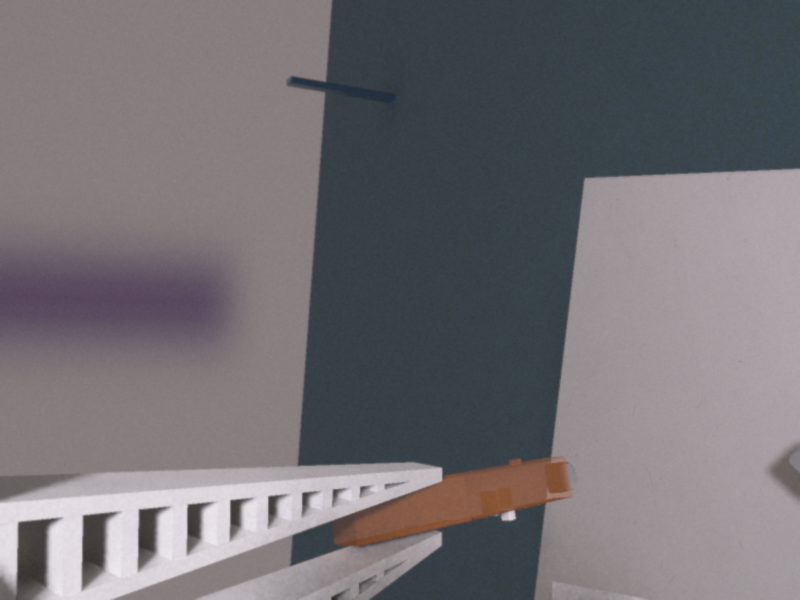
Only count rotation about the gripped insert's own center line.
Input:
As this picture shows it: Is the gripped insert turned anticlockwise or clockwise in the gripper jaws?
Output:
Anticlockwise
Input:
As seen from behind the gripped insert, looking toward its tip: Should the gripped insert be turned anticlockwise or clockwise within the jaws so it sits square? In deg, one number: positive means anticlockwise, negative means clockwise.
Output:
-14
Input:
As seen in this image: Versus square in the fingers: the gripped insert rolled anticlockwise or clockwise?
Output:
Anticlockwise
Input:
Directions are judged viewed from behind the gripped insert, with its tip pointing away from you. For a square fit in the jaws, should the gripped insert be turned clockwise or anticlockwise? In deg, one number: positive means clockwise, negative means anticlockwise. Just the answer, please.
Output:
14
